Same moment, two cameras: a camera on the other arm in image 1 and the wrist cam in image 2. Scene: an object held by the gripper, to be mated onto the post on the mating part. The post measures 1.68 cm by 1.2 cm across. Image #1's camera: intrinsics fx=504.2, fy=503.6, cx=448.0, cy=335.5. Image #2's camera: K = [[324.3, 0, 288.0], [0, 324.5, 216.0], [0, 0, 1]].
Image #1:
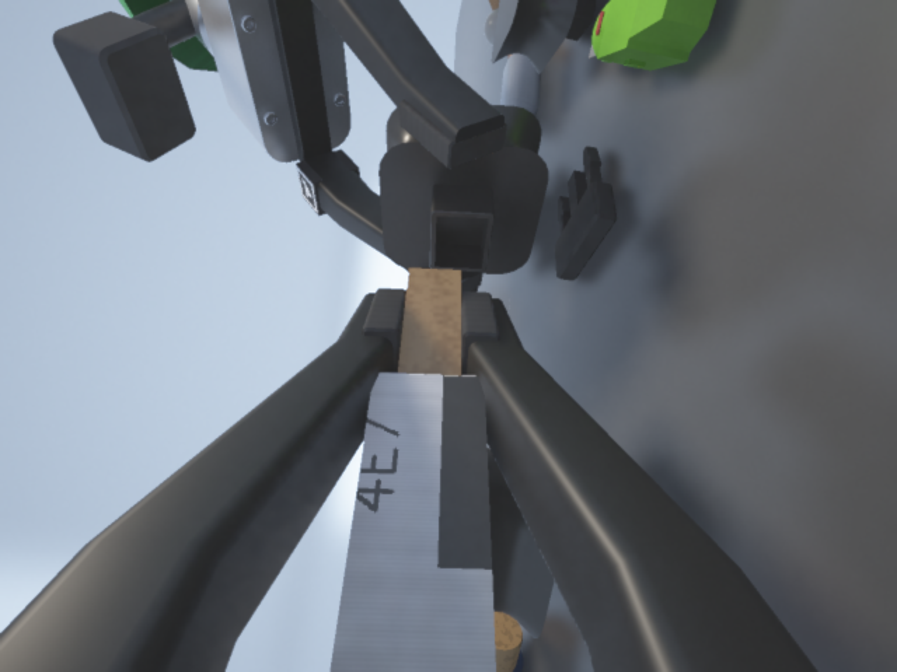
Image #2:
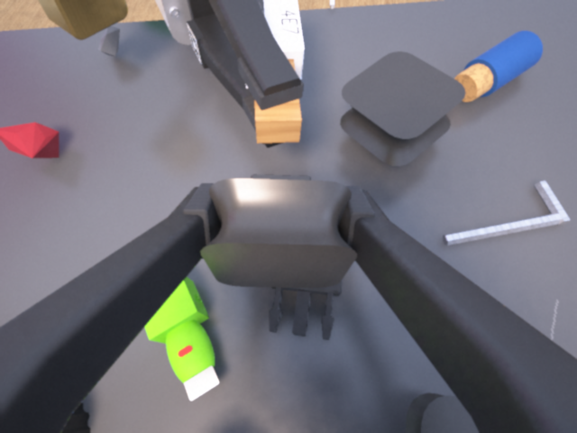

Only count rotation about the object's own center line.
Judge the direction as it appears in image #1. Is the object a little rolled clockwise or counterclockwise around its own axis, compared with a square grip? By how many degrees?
0.7 degrees counterclockwise
